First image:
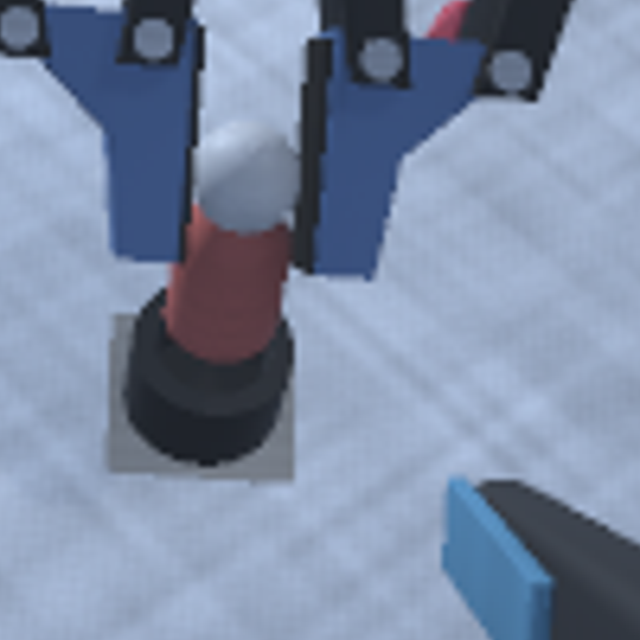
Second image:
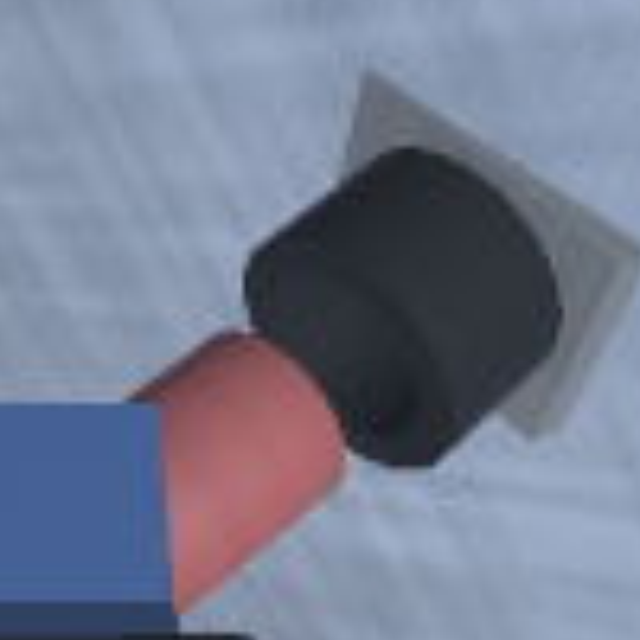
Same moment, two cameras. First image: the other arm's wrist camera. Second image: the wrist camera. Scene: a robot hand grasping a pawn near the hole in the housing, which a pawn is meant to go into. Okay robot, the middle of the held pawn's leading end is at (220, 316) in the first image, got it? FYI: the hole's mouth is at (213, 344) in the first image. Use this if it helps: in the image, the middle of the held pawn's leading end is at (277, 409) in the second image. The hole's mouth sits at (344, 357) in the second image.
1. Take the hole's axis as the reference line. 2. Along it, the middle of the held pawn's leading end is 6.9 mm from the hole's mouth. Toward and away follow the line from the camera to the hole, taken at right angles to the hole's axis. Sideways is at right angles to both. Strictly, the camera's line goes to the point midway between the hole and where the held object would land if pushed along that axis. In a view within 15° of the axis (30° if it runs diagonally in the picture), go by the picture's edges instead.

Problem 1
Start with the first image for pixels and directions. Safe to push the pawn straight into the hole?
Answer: Yes. It's lined up and straight, so guide it straight in.
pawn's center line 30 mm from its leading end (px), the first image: (246, 171)
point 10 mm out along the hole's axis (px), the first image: (223, 301)
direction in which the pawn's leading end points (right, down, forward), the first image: [0.01, 0.57, 0.82]
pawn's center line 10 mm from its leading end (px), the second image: (176, 488)
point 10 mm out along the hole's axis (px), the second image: (249, 435)
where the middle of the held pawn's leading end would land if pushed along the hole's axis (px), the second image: (342, 355)
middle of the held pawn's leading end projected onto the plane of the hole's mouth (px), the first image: (213, 345)
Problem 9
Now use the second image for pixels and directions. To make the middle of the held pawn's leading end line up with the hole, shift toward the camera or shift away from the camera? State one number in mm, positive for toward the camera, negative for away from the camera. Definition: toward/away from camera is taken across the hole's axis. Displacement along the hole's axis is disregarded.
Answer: 0.1
